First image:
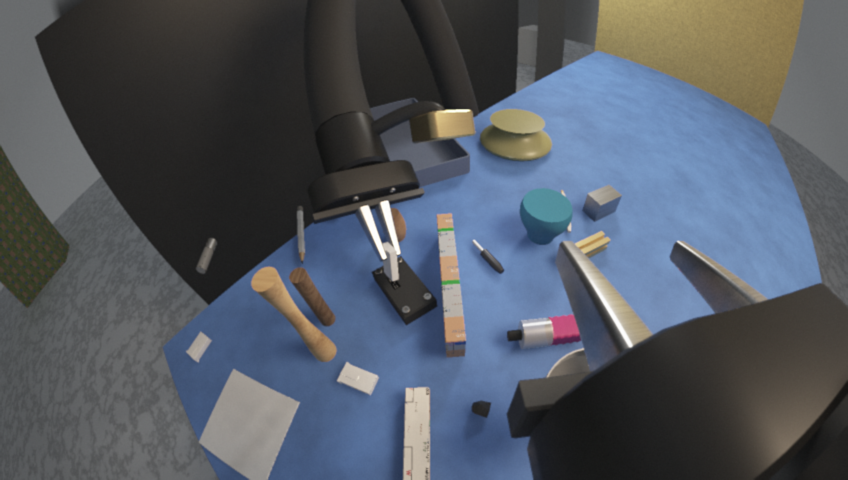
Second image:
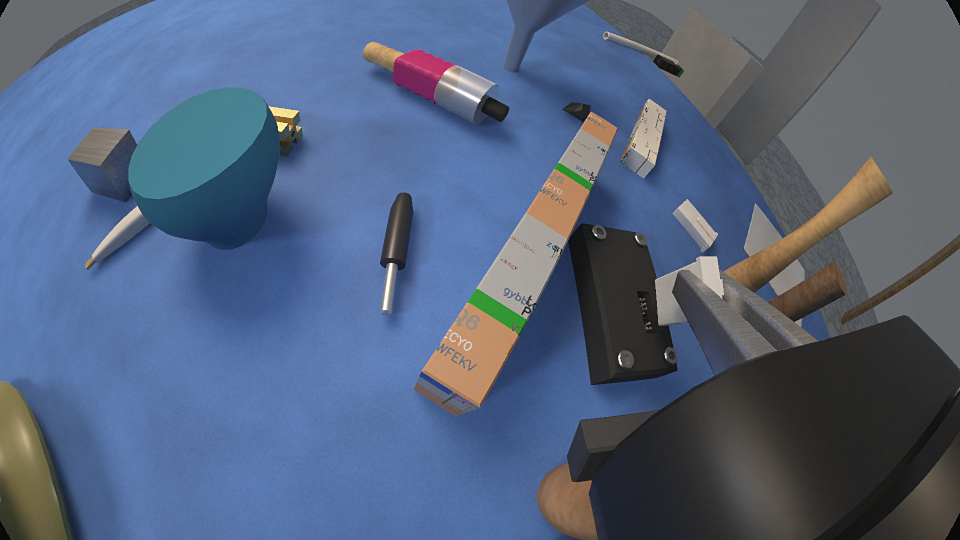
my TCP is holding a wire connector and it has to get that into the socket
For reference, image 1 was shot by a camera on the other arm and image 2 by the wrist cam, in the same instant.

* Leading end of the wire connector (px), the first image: x=391, y=275
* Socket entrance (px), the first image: x=393, y=281
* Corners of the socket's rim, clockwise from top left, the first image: x=385, y=277, x=391, y=273, x=401, y=286, x=394, y=290
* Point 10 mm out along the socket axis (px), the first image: x=391, y=275
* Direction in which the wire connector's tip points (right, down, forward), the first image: [0.03, 0.89, 0.46]
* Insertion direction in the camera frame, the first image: [0.09, 0.67, 0.74]
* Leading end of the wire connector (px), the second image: x=663, y=302
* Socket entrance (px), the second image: x=648, y=311
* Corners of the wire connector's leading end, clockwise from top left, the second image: x=654, y=279, x=668, y=279, x=672, y=325, x=658, y=326
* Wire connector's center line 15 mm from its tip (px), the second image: x=686, y=295
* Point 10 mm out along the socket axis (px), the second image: x=664, y=301
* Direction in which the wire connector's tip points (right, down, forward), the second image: [0.00, 0.23, 0.97]
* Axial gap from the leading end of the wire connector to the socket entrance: 9.4 mm
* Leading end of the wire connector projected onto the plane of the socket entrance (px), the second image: x=648, y=311
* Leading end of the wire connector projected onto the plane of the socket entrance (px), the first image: x=393, y=281
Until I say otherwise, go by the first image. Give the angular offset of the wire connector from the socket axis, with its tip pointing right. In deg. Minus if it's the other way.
-9
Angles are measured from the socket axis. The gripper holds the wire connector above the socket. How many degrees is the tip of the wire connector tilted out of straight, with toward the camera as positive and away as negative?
+18°
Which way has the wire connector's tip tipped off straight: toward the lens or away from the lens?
Toward the lens, by 18°.
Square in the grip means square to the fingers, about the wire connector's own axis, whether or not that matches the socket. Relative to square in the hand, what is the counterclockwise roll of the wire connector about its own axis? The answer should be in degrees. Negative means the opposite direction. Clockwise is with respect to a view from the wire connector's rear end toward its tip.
0
